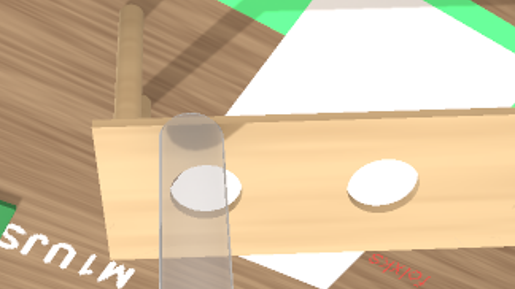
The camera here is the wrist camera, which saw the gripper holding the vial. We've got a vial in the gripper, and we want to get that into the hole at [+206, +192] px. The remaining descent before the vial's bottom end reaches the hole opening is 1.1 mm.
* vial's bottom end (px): (191, 135)
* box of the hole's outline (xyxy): [169, 165, 241, 218]
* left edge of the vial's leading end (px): (162, 136)
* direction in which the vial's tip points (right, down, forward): [-0.05, -0.77, 0.64]
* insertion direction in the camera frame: [-0.04, -0.76, 0.65]
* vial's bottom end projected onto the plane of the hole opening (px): (191, 131)
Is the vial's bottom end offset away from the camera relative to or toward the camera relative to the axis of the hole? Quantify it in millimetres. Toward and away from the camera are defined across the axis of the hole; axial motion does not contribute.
toward, 14.5 mm
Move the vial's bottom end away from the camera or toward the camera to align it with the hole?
away
